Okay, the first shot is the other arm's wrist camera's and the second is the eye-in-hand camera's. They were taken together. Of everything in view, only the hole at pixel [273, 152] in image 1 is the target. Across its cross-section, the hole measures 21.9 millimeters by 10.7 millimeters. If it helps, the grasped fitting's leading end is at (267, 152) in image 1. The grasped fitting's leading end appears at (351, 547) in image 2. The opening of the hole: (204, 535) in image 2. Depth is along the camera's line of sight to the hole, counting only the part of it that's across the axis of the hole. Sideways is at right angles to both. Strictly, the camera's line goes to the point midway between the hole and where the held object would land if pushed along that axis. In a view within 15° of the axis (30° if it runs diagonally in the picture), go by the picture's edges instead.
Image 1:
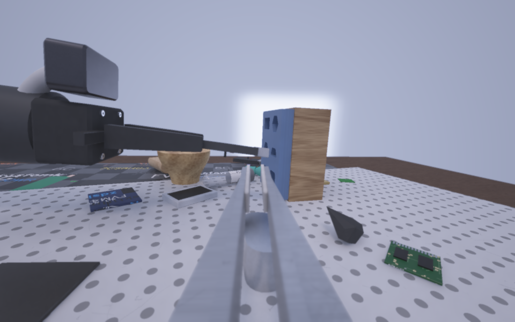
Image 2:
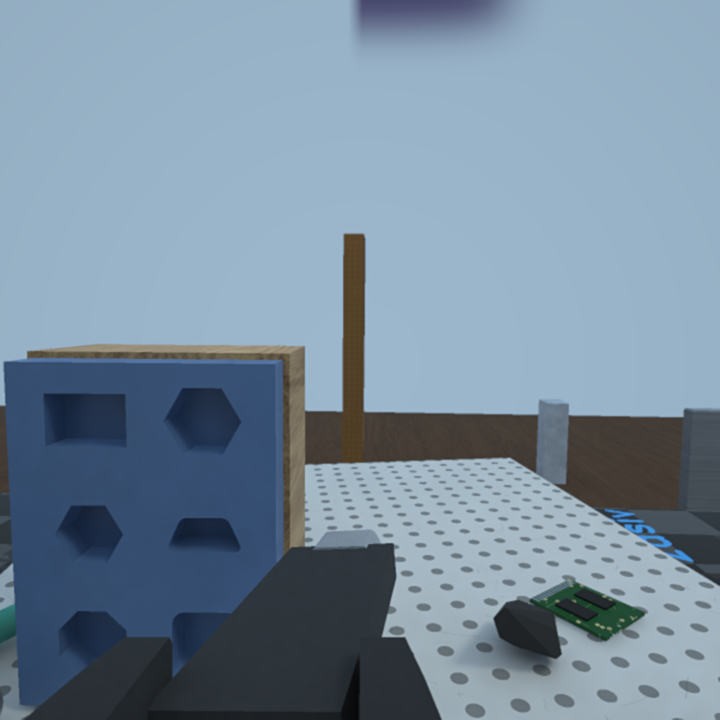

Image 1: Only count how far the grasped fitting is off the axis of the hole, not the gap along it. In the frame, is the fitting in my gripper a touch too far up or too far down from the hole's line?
down
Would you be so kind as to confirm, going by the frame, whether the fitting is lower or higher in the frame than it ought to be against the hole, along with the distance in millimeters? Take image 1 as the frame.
Lower, 0.7 mm
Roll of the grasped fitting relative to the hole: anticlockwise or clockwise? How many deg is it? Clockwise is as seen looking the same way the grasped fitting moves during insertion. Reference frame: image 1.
Anticlockwise, 6.0°
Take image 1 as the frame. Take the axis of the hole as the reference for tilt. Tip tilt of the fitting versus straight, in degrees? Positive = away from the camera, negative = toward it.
-7.9°
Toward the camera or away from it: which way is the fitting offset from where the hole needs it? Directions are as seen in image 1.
Toward
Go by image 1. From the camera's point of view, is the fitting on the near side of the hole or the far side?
The near side.
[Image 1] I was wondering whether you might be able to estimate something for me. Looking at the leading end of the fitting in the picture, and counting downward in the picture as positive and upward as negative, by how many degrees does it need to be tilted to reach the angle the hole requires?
-7.5°
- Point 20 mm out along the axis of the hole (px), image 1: (258, 152)
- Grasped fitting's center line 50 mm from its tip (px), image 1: (218, 146)
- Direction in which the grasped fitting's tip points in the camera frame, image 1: [0.99, 0.13, 0.11]
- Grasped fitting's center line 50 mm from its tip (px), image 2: (299, 641)
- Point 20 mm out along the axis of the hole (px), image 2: (181, 566)
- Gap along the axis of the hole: 21.2 mm
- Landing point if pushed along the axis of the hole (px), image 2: (352, 516)
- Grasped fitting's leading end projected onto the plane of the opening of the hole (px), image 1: (287, 152)
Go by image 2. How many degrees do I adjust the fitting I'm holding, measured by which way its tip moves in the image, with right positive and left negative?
-10.6°
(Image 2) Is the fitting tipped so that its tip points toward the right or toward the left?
Its tip points toward the right.
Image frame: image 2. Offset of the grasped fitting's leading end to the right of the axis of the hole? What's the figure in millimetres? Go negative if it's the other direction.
39.5
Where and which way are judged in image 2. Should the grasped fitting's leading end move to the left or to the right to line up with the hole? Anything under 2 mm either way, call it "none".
Left
